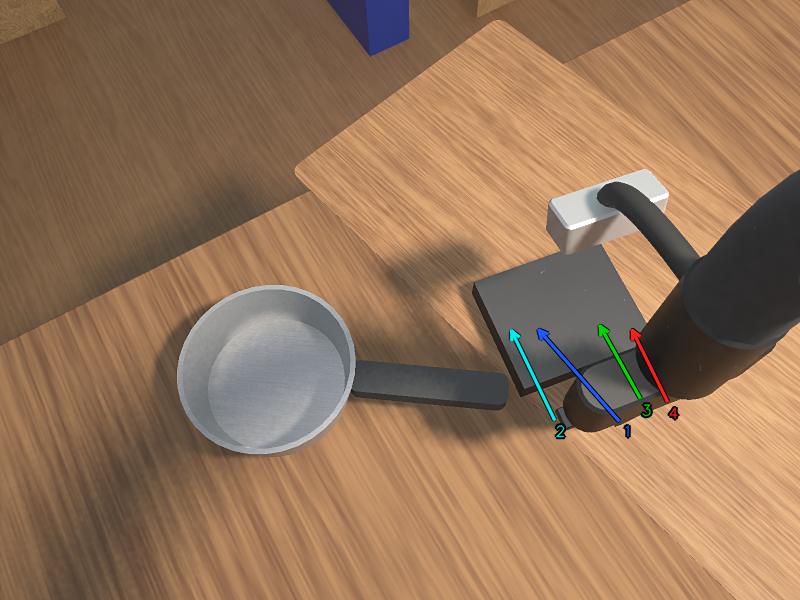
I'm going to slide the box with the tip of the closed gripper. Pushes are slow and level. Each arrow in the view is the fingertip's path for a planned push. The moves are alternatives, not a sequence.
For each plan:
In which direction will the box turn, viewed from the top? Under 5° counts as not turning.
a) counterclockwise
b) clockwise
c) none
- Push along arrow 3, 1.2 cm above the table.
a
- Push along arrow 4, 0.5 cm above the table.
a
